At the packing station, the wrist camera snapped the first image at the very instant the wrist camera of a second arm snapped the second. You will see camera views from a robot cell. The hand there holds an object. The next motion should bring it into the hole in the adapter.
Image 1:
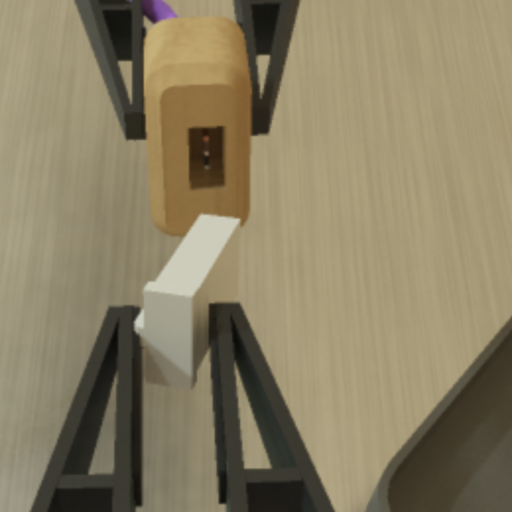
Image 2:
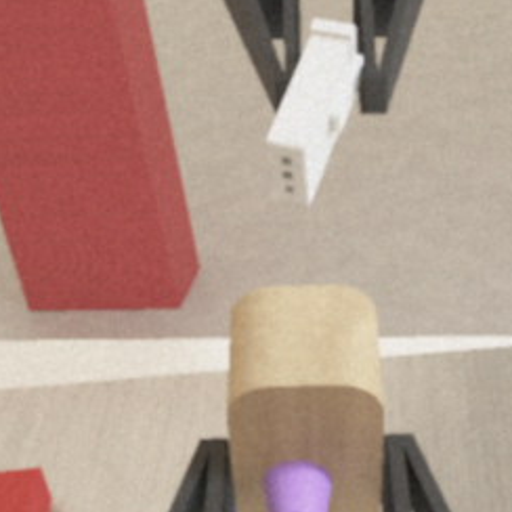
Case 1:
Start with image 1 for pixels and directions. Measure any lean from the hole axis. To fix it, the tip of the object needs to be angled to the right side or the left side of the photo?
It needs to be angled to the left side.
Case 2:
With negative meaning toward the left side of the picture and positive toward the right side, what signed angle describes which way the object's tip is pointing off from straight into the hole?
+17°
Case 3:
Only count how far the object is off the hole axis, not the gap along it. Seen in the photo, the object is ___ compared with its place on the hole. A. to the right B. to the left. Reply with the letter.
A
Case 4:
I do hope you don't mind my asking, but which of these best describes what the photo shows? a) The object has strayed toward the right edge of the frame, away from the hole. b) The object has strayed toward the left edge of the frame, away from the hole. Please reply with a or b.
a
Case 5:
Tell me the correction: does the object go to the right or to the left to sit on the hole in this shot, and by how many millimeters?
To the left, 0.8 millimeters
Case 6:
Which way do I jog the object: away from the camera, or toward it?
away
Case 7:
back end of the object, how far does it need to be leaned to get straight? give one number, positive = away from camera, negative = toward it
+12°
